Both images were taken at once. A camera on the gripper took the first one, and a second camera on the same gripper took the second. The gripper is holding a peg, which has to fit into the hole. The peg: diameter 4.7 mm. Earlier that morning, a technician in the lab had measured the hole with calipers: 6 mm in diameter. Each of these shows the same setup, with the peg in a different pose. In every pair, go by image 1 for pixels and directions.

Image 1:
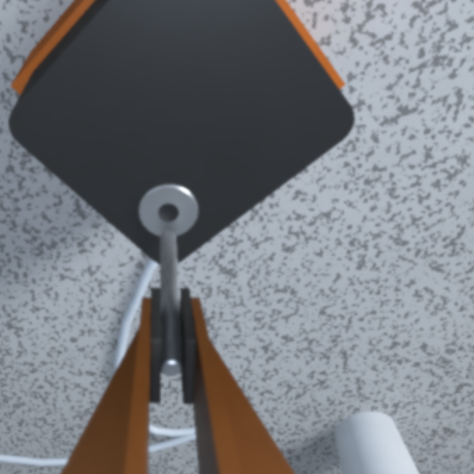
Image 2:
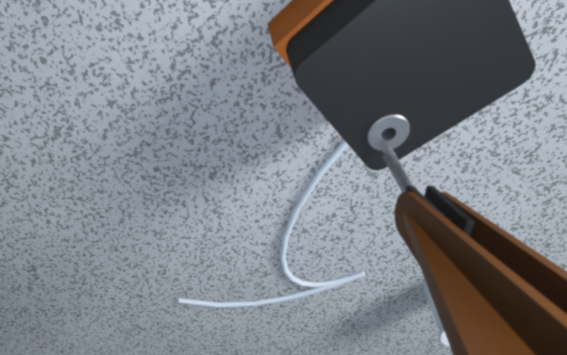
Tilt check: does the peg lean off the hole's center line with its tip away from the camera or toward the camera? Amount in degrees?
0°
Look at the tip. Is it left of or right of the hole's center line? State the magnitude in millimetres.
left, 0.3 mm
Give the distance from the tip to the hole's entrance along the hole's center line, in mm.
2.5 mm

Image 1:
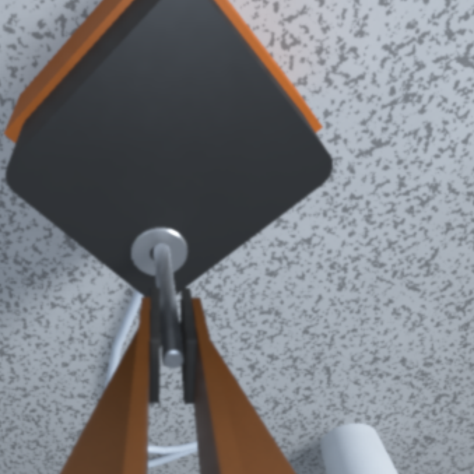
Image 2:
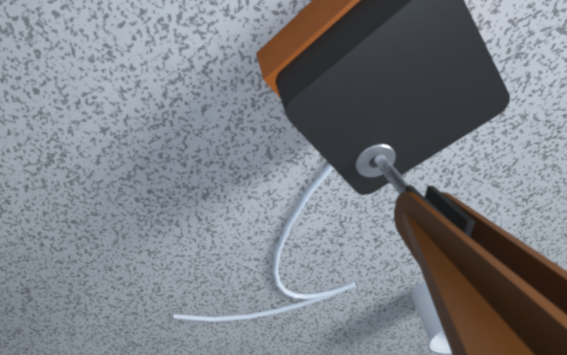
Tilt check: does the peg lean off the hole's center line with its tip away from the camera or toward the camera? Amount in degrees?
away, 7°
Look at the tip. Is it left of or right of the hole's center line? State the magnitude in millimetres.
right, 0.7 mm
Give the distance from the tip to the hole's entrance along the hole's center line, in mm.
1.3 mm

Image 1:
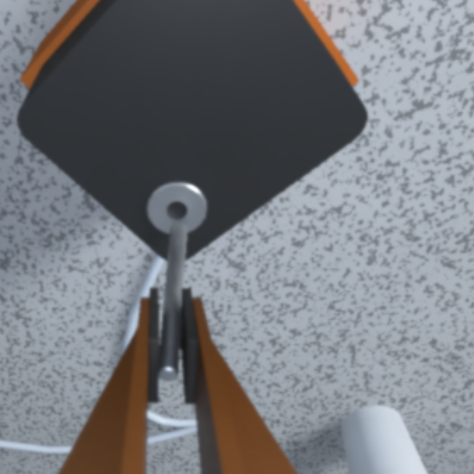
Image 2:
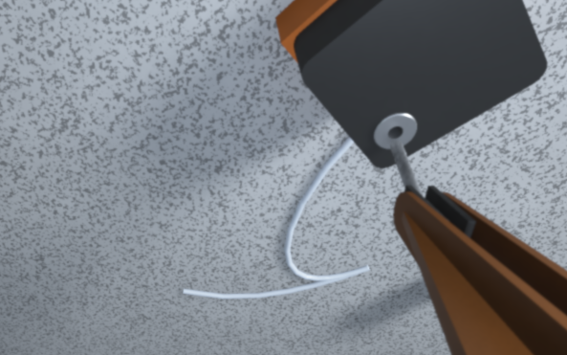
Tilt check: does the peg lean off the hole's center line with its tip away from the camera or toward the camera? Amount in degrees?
toward, 4°
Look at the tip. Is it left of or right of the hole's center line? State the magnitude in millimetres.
right, 0.5 mm
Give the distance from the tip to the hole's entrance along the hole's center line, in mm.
2.6 mm

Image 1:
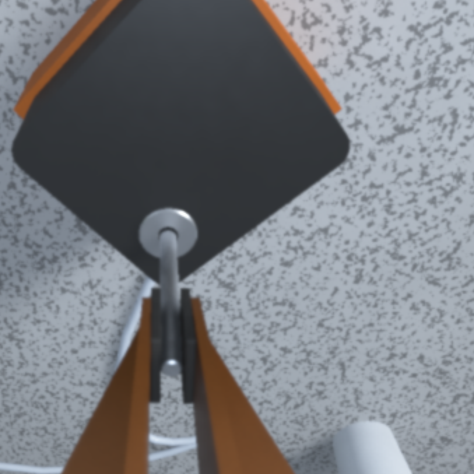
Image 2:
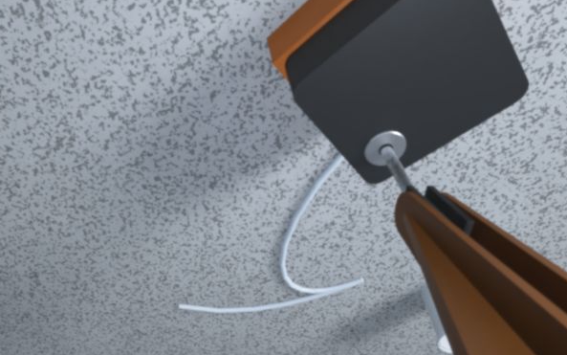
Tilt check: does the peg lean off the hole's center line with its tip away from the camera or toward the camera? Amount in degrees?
0°
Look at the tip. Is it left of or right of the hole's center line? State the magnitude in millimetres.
0.0 mm
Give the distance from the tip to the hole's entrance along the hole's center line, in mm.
0.9 mm

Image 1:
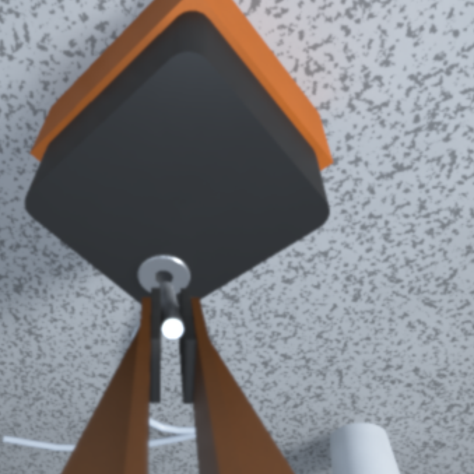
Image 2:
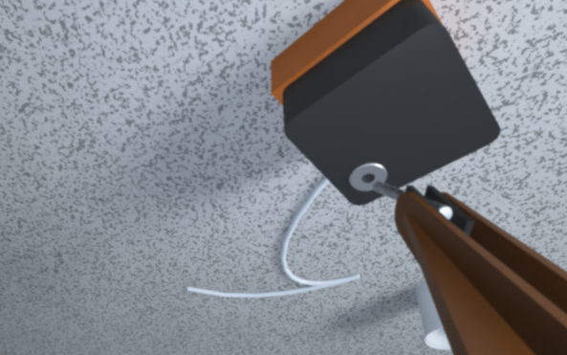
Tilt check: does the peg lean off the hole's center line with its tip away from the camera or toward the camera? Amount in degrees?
away, 33°
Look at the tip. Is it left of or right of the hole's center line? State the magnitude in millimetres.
right, 0.9 mm
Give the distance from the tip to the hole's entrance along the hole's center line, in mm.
10.0 mm

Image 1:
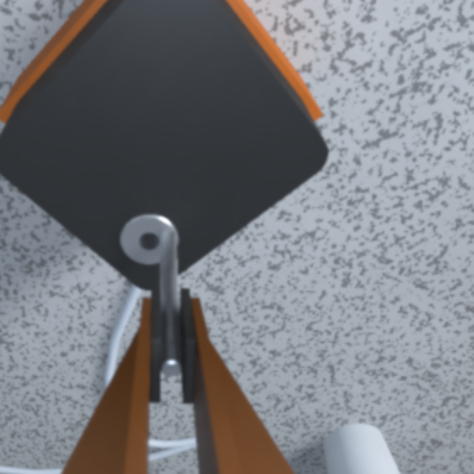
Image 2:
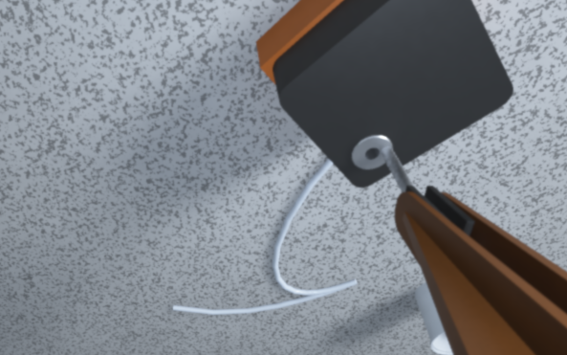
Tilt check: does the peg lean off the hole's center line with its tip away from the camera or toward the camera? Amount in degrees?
0°
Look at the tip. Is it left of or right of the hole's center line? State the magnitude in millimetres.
right, 5.4 mm
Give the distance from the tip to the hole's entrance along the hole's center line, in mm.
0.2 mm
